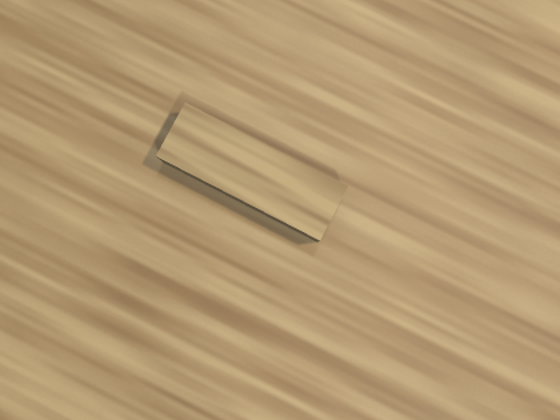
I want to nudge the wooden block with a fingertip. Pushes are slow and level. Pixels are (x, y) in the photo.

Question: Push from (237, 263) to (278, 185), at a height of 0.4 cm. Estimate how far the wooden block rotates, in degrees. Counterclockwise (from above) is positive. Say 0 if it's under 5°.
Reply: 34
